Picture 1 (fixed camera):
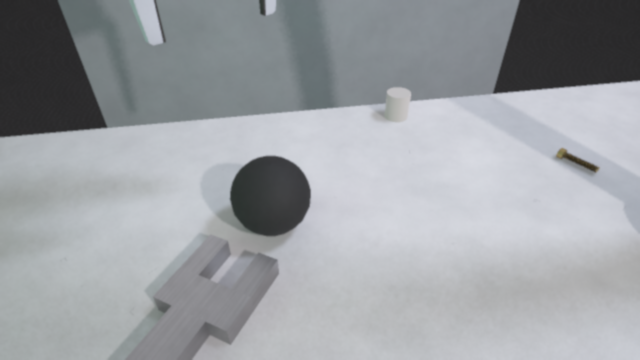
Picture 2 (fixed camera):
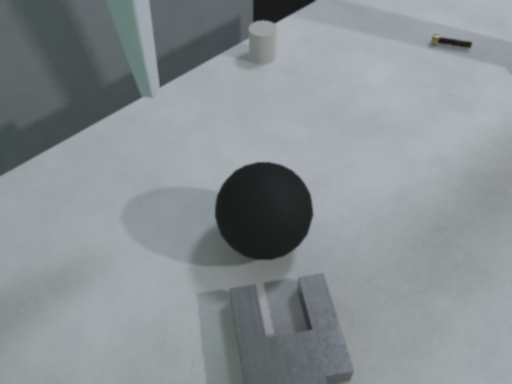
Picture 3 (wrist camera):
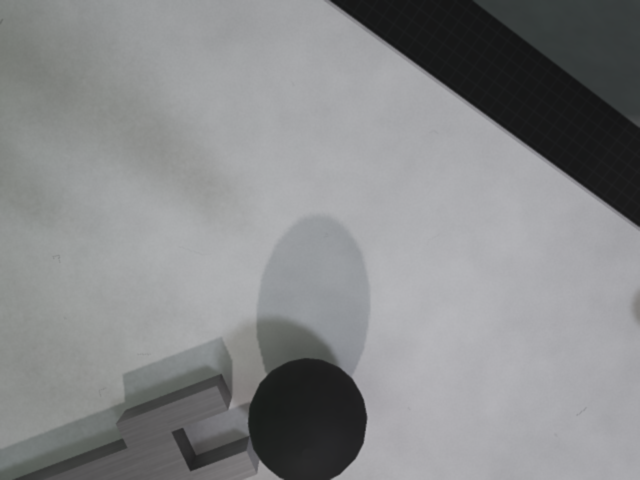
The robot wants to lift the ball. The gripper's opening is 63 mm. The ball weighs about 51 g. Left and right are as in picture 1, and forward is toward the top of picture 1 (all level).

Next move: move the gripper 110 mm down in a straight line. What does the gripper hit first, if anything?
Nothing
